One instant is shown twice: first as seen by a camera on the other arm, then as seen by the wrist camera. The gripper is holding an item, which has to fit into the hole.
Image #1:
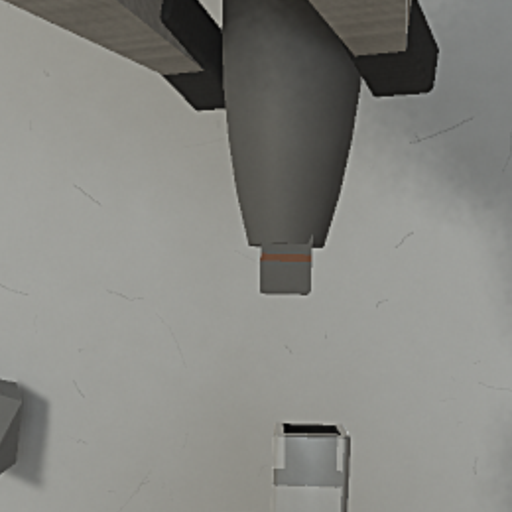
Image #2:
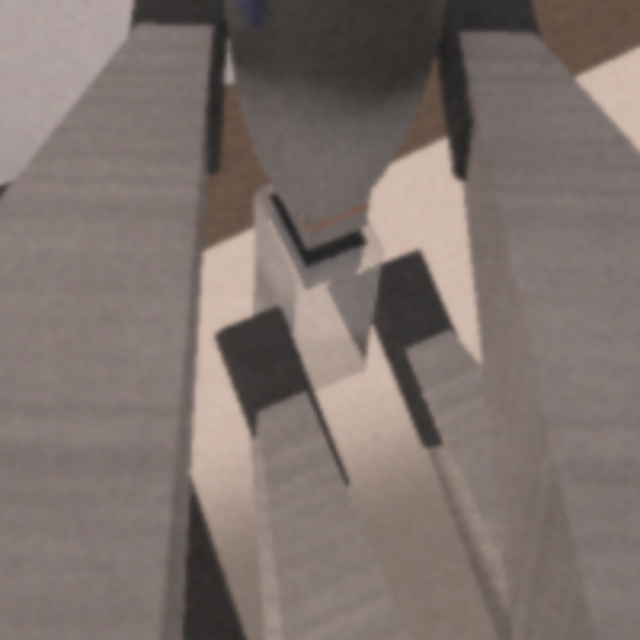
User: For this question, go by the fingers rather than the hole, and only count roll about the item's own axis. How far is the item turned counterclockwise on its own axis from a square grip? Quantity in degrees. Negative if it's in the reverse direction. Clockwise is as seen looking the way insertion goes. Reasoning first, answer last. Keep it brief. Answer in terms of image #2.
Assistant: Across its tip, its midline runs from [289, 214] to [345, 193]
Square in the fingers, that would run from [287, 203] to [348, 204]
So it's rolled about 25° counterclockwise
Final answer: 25
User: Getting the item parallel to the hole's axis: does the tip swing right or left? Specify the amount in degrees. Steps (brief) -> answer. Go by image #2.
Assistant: Tip at [317, 203]
30 mm back along its center line: [329, 52]
If it were straight, that would be at [329, 52]
The difference has a component of 0.4 px right
At about 9.98 px/mm, that's 0.4 / 9.98 = 0.0 mm
Its back end leans asin(0.0 / 30) = 0° that way
Final answer: 0°
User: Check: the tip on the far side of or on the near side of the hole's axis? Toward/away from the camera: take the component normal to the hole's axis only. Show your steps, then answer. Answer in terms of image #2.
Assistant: Image #2: tip at [317, 203], hole at [318, 218]
Image #1: tip at [284, 294], hole at [310, 429]
Let g be the gap along the axis, d the offset away from image #2's camera, and s the offset to the right in image #2
s ≈ -0.2 mm
In image #2 it looks 1.7 mm out along the axis: 0.49 g + 0.87 d = 1.7
In image #1 it looks 20.2 mm out along the axis: 0.99 g + 0.12 d - 0.06 s = 20.2
Solving: g = 21.6 mm, d = -10.2 mm
Final answer: Near side
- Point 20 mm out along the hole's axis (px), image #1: [315, 305]
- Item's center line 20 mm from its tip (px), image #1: [289, 157]
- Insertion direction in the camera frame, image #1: [-0.03, 0.99, 0.16]
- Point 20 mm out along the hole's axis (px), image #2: [324, 136]
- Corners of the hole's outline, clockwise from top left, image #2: [272, 196], [328, 174], [364, 241], [307, 264]
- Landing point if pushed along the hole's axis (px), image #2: [311, 290]
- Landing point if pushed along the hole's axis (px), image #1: [279, 435]
